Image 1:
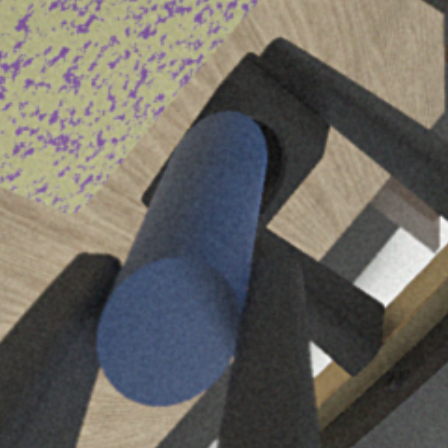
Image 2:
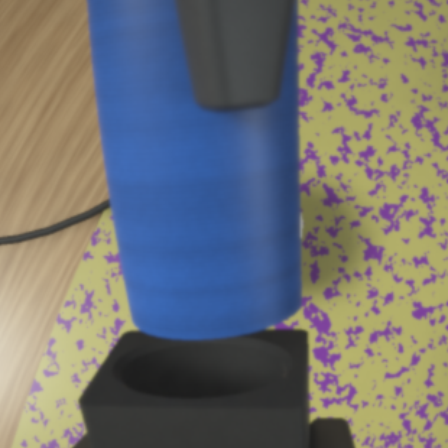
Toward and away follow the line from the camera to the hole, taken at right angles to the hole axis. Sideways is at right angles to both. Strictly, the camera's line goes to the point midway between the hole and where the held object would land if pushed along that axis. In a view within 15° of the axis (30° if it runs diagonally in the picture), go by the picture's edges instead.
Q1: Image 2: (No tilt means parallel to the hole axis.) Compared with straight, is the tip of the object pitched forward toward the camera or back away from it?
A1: The tip is pitched back away from the camera.

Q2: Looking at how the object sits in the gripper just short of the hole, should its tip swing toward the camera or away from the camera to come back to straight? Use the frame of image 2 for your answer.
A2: Its tip should swing 6° toward the camera.

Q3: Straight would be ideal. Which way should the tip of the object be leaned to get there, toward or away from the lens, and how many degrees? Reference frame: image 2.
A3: Toward the lens, 6°

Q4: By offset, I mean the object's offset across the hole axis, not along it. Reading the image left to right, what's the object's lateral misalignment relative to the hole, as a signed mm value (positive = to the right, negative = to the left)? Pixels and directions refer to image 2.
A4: +3.1 mm

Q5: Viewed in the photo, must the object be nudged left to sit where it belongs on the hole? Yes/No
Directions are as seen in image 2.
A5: Yes

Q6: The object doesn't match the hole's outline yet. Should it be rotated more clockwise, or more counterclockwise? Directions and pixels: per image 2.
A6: It should be rotated more clockwise.

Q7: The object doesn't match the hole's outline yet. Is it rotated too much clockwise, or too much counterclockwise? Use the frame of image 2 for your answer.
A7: It's rotated too much counterclockwise.

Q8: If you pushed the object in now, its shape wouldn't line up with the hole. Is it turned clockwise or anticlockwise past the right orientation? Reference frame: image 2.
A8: It's turned anticlockwise past it.

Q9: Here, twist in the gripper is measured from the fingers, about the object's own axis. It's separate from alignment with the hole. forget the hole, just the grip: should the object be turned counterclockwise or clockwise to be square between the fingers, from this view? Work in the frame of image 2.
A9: counterclockwise

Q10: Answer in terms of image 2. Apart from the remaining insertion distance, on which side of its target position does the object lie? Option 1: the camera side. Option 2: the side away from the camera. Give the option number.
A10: 2

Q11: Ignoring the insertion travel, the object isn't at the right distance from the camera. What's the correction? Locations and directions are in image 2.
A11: Bring it closer to the camera.
